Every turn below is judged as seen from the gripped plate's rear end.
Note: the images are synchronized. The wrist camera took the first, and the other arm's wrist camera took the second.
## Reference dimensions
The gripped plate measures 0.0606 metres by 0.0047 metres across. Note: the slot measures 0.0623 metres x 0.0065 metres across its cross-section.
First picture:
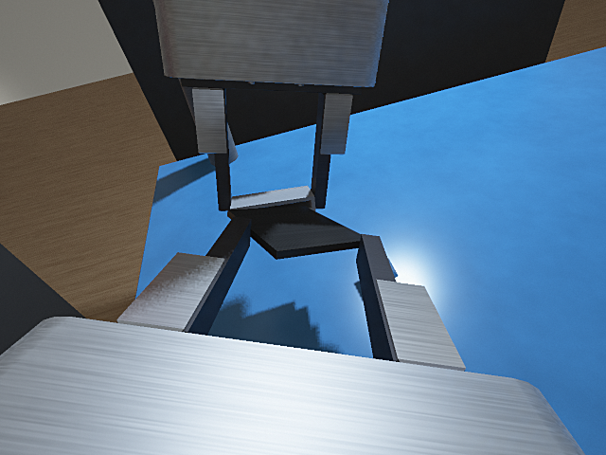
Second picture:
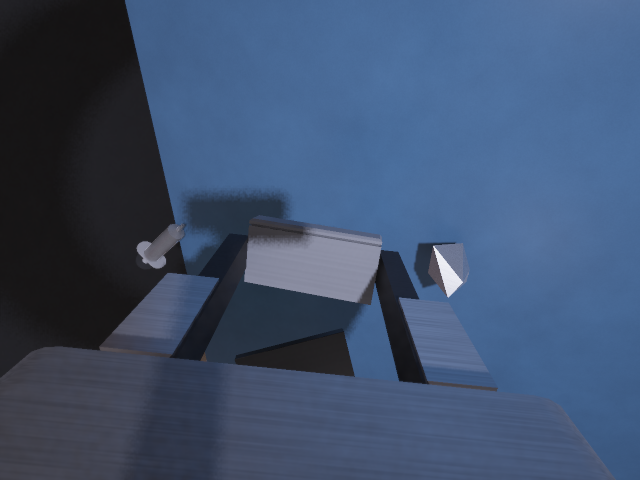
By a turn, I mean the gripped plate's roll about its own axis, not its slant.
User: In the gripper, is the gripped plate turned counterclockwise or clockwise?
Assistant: counterclockwise
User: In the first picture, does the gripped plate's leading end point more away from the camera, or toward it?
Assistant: away
